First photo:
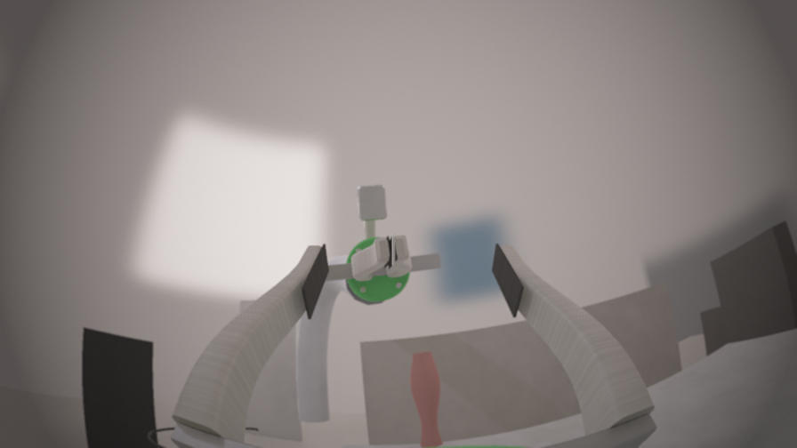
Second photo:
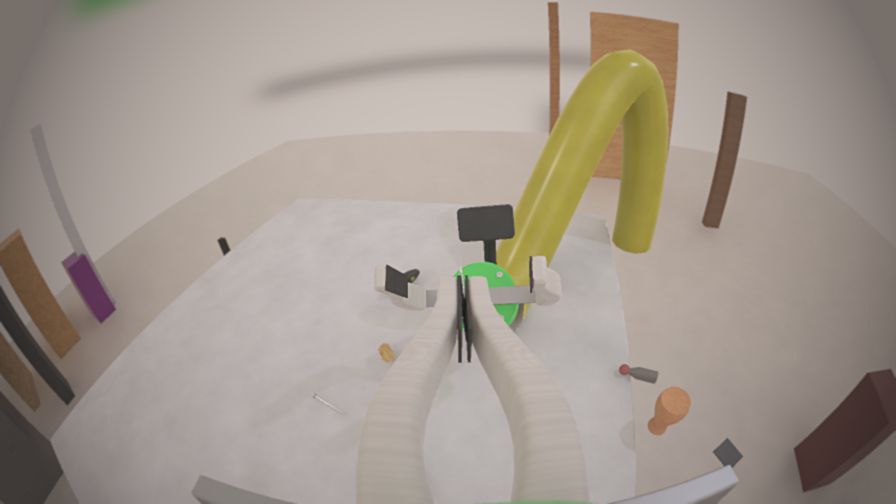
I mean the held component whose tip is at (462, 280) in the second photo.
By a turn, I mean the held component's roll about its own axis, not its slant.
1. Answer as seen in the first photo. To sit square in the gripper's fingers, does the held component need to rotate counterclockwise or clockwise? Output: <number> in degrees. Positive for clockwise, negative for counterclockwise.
-7
